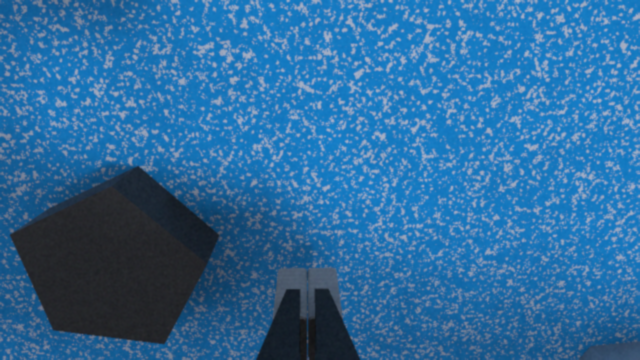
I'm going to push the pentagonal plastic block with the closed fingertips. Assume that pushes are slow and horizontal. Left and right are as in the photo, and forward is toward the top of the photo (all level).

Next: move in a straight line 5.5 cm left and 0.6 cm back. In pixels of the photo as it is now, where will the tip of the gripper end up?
[154, 305]

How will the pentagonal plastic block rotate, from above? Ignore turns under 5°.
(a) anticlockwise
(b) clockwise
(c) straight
b
